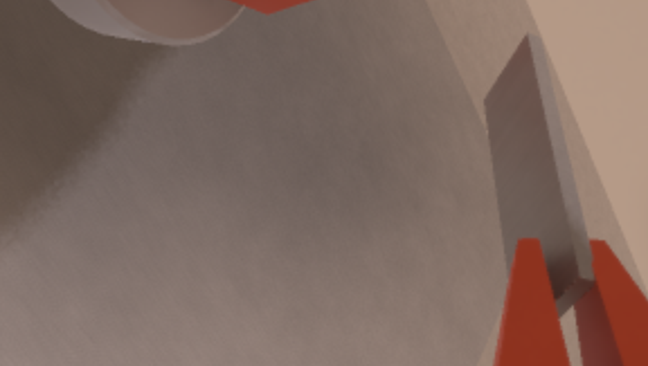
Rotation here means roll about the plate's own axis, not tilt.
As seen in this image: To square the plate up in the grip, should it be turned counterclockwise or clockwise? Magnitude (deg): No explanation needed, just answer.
counterclockwise, 22 deg
